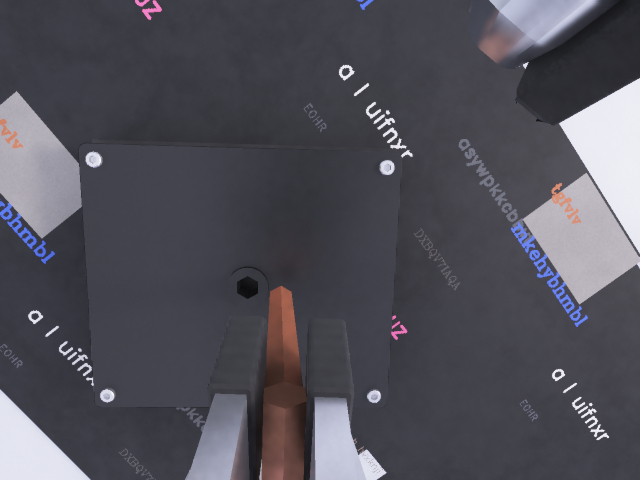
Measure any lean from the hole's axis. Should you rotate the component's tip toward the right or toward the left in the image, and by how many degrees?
Toward the right, 2°

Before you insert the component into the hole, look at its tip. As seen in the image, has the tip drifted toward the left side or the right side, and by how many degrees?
The left side, 2 degrees

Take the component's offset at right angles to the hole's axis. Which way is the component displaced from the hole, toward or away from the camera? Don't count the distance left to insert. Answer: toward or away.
toward

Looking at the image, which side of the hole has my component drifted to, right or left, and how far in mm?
Right, 11.6 mm
